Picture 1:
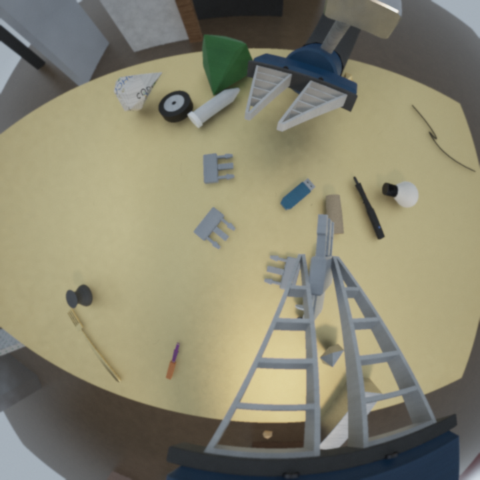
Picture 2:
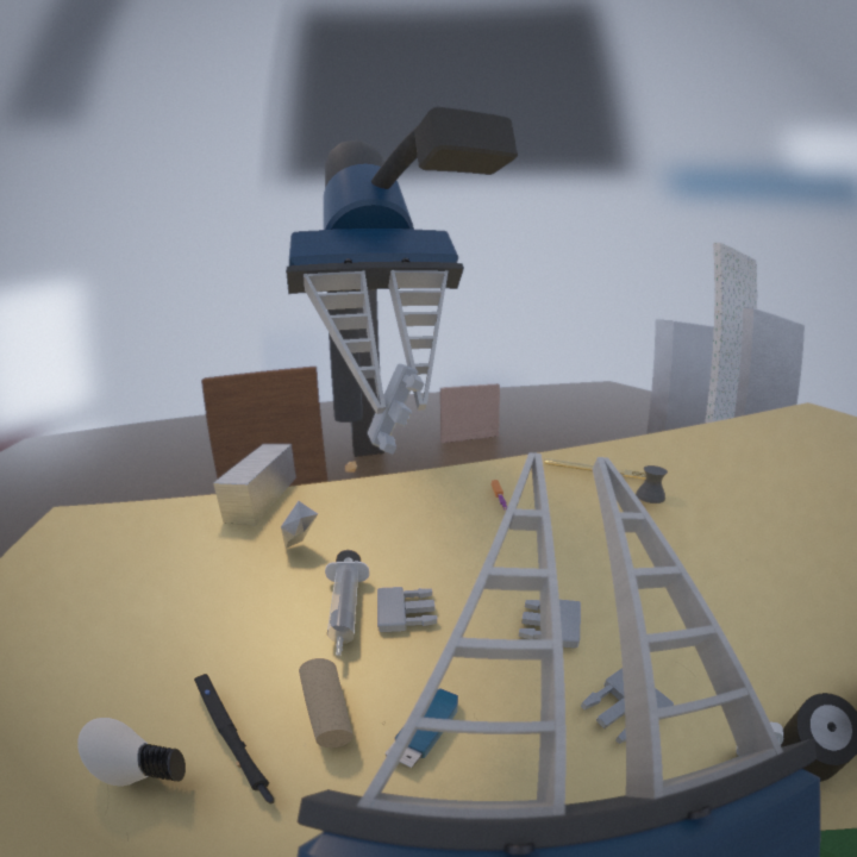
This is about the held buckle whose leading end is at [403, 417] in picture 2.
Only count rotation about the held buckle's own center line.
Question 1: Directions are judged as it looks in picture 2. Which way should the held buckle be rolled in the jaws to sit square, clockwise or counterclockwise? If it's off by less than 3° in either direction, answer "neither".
Counterclockwise

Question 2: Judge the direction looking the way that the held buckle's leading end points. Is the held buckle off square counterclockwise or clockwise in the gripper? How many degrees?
Counterclockwise, 26.8°

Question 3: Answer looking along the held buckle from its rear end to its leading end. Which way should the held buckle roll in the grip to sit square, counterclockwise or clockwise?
Clockwise
